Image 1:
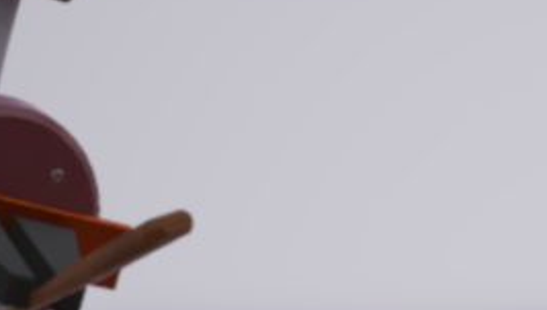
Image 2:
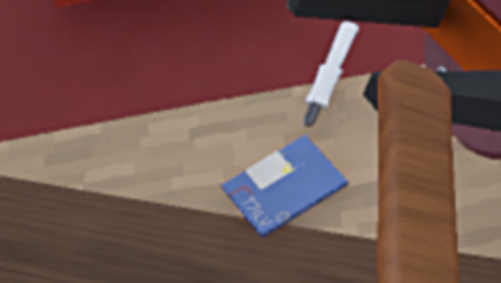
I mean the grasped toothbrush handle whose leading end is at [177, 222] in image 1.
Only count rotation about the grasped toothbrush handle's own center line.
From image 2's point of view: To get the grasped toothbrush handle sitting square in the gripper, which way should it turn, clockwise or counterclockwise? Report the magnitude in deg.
29° counterclockwise

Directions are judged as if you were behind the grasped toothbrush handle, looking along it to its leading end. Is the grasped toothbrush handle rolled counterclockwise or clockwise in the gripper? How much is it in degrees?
29° clockwise

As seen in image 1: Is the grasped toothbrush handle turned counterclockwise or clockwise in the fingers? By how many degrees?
29° counterclockwise

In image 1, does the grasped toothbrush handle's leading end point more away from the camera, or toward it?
Toward
